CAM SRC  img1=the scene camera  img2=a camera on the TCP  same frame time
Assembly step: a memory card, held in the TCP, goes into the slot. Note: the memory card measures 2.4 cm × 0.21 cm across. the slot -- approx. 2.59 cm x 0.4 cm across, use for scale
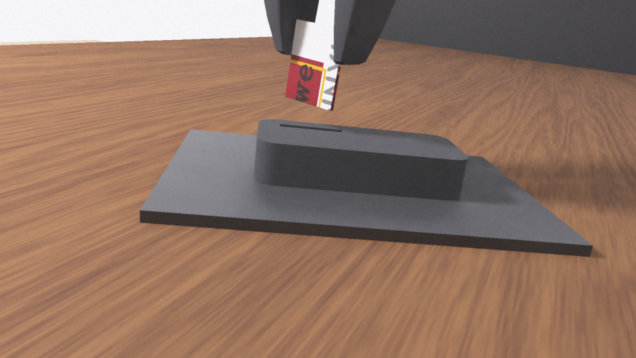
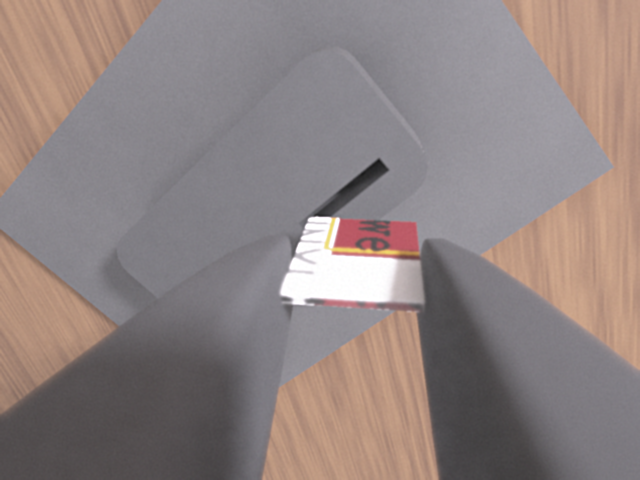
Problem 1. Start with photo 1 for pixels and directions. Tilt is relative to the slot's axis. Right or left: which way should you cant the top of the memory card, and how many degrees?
Left, 3 degrees
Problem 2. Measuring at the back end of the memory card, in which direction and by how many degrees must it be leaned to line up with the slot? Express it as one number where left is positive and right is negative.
+3°
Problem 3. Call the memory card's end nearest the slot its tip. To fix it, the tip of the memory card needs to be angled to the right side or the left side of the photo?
It needs to be angled to the right side.
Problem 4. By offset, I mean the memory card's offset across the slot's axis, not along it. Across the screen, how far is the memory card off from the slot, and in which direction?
2.3 mm to the left
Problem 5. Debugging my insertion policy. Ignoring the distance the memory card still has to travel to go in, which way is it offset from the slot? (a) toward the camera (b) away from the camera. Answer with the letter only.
b
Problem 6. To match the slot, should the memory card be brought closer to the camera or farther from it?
Closer
